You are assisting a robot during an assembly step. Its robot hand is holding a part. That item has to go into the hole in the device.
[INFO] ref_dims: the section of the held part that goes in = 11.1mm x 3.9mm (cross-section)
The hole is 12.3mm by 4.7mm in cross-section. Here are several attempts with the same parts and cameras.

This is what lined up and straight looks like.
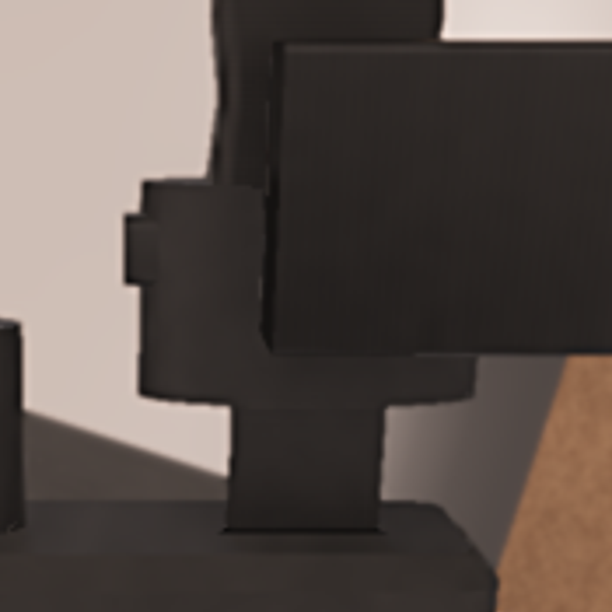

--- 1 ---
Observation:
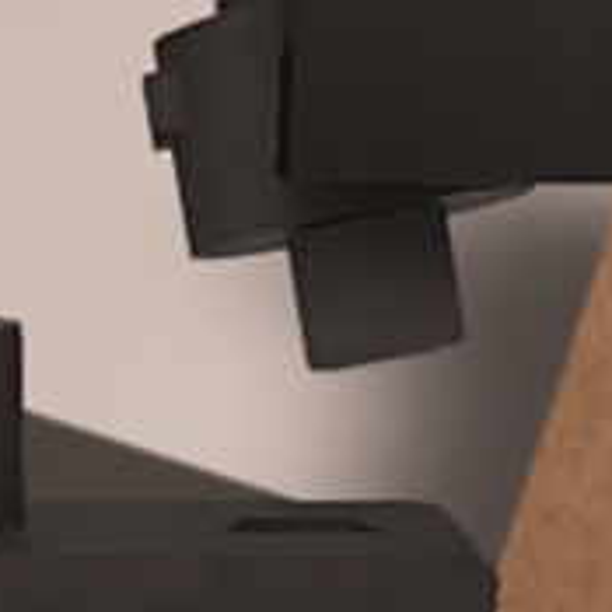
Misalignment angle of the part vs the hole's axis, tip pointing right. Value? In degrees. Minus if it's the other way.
12.9
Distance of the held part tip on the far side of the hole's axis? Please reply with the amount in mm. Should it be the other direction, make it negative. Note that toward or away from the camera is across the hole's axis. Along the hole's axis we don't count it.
-0.8
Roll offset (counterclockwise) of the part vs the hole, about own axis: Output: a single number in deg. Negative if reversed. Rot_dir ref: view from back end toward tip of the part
0.5
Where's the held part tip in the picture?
(382, 360)
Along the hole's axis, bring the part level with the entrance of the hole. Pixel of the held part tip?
(371, 530)

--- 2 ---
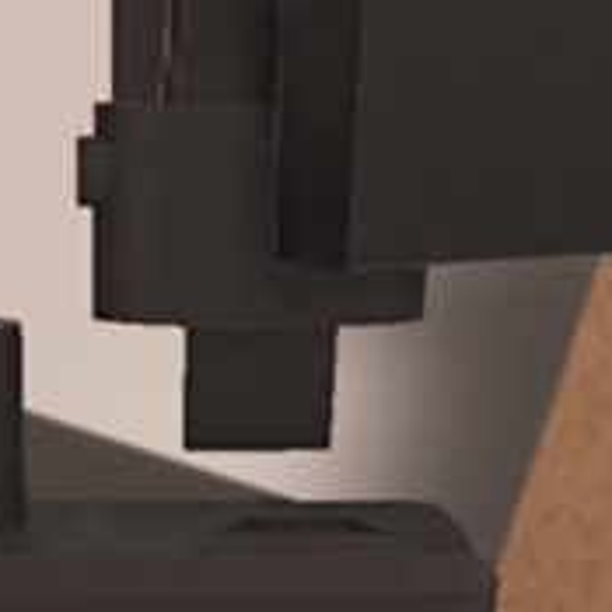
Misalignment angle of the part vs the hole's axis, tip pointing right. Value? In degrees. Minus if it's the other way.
-0.1
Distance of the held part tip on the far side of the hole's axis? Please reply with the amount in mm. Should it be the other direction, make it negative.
3.5
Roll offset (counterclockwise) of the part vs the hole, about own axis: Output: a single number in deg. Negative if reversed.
2.4
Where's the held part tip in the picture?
(252, 446)
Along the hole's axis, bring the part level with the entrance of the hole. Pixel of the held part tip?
(250, 511)

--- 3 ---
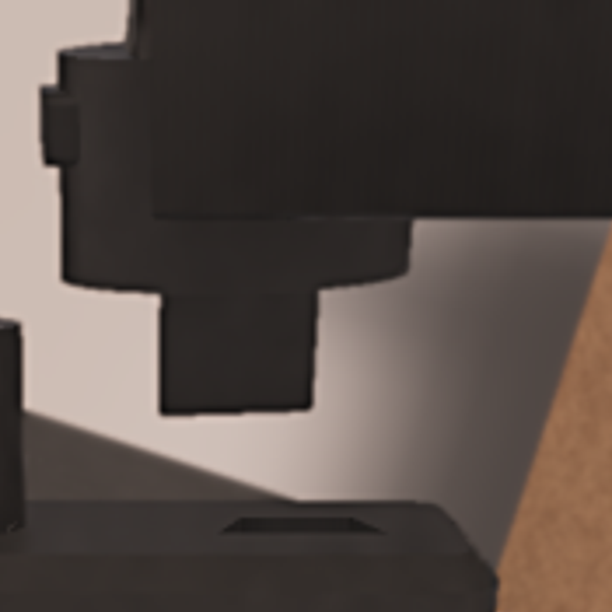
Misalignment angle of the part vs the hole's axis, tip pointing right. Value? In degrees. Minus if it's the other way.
0.0
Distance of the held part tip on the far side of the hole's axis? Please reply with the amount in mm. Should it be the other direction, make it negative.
-0.8
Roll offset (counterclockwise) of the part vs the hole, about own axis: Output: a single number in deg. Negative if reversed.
4.3
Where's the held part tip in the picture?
(231, 407)
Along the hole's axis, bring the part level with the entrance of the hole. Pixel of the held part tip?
(227, 526)

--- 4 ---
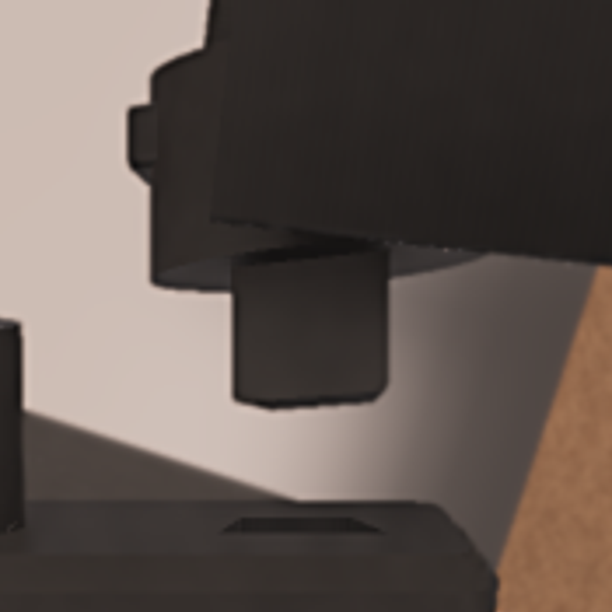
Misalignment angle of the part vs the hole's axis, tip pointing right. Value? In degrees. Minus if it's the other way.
2.7
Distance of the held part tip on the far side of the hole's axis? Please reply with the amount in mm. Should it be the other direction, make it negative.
-4.4
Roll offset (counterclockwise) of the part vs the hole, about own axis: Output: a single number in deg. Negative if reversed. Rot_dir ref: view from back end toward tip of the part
-21.3
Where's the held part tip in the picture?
(315, 402)
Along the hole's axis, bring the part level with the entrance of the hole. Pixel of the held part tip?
(308, 541)
